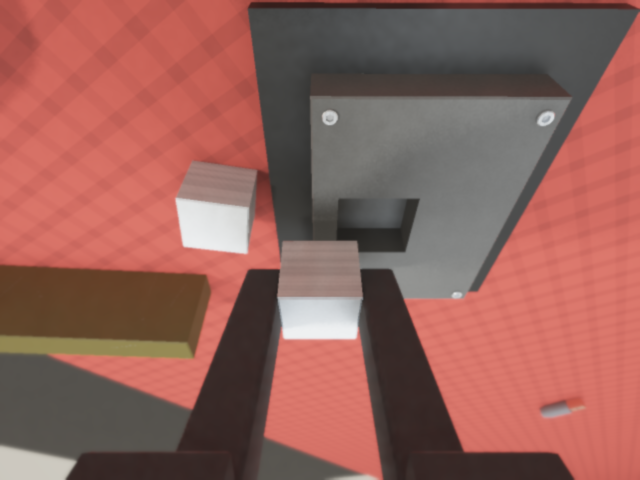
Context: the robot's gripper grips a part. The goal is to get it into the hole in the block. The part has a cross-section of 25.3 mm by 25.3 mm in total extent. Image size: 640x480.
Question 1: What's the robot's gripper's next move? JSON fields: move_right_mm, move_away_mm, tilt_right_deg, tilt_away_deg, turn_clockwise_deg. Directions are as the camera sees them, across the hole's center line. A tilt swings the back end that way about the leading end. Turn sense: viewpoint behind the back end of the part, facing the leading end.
{"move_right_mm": 21.2, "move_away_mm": -4.4, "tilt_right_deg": 0, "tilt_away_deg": 0, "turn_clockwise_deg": 0}
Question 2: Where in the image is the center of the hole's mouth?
(374, 227)
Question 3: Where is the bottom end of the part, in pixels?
(319, 263)
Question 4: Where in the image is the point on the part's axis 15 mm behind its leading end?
(319, 297)
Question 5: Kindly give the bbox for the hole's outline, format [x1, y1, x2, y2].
[335, 198, 420, 252]
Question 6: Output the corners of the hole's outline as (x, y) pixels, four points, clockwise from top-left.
(338, 198), (420, 198), (405, 252), (335, 252)
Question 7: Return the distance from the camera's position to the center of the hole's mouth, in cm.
13.4 cm
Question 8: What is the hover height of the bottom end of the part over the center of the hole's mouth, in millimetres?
12.3
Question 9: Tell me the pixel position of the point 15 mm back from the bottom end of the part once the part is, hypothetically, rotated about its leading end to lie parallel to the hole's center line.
(319, 297)
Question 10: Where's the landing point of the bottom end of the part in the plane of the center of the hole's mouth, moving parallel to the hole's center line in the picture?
(320, 239)
